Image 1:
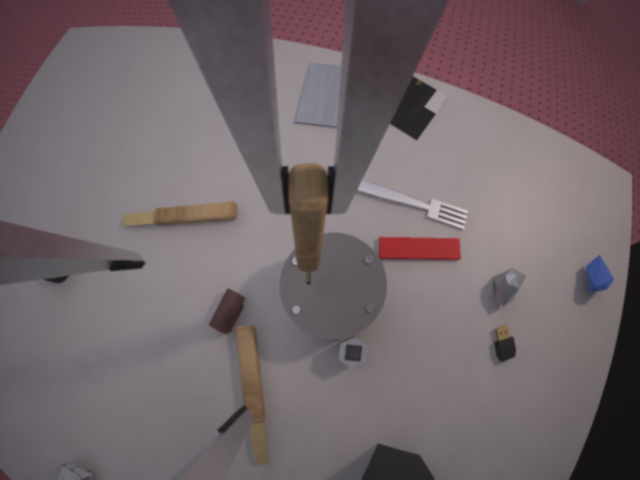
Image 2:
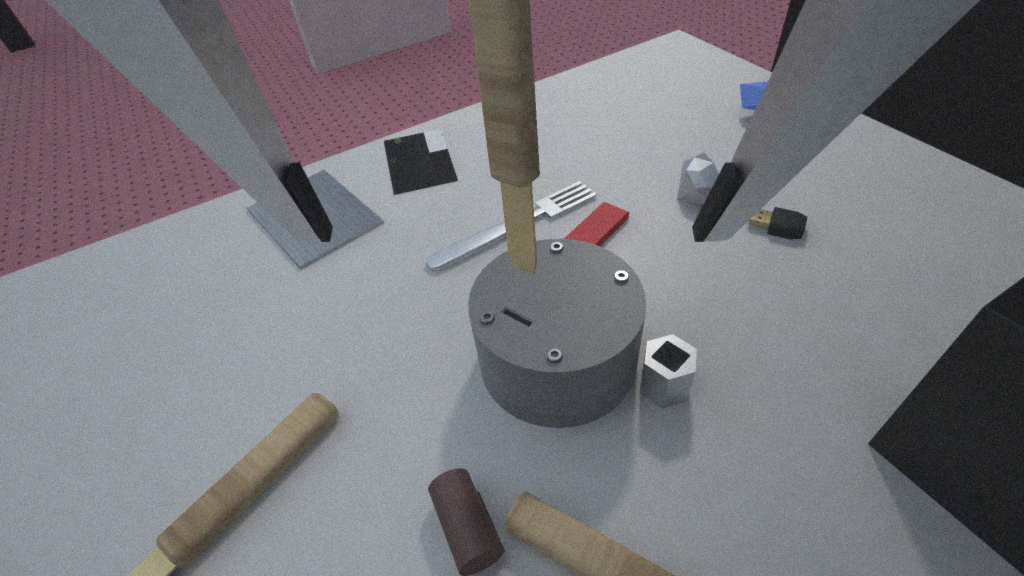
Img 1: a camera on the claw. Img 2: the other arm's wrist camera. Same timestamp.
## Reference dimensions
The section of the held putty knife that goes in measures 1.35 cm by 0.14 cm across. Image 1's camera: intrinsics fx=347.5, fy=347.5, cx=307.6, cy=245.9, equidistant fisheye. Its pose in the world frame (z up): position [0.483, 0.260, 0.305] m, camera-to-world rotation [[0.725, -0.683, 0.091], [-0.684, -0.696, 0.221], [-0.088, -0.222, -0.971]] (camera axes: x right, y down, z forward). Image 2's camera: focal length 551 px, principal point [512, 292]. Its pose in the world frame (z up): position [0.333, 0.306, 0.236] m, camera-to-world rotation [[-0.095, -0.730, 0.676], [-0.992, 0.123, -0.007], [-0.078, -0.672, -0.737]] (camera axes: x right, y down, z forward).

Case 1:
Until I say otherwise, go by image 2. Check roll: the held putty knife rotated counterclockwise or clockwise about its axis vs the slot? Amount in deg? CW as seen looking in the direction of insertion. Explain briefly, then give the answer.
Across its tip, its midline runs from [513, 266] to [534, 274]
Matched to the slot, that would run from [513, 266] to [534, 275]
So it's rolled about 1° counterclockwise
So: 1° counterclockwise

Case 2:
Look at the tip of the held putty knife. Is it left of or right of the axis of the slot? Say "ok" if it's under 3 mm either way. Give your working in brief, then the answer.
Tip at [523, 270], slot at [517, 316]
Gap along the axis ≈ 29.5 mm
Pushed straight in, it lands at [528, 316]
Its miss has a component of 10.5 px right
Scale that way ≈ 2.23 px/mm
Offset = 10.5 / 2.23 = 4.7 mm
So: Right

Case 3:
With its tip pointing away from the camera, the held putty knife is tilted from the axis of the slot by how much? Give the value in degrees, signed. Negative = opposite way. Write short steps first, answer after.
Tip at [523, 270]
50 mm back along its center line: [513, 159]
If it were straight, that would be at [514, 168]
The difference has a component of 9.8 px away from the camera
At about 1.68 px/mm, that's 9.8 / 1.68 = 5.8 mm
Its tail end leans asin(5.8 / 50) = 7° that way, so its tip points towards the camera
So: -7

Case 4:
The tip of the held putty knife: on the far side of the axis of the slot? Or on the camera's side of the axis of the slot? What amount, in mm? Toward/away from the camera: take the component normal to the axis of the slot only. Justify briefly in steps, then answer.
Tip at [523, 270], slot at [517, 316]
Gap along the axis ≈ 29.5 mm
Pushed straight in, it lands at [528, 316]
Its miss has a component of 1.3 px towards the camera
Scale that way ≈ 1.71 px/mm
Offset = 1.3 / 1.71 = 0.8 mm
So: 0.8 mm to the camera's side
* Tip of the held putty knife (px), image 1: [308, 274]
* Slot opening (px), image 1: [308, 274]
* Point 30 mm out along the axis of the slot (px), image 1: [304, 268]
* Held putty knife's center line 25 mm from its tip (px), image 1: [308, 265]
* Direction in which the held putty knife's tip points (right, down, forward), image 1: [0.00, 0.30, 0.95]
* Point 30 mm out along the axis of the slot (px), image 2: [512, 269]
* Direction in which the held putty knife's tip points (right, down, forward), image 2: [0.08, 0.75, 0.65]
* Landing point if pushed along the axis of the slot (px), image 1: [311, 280]
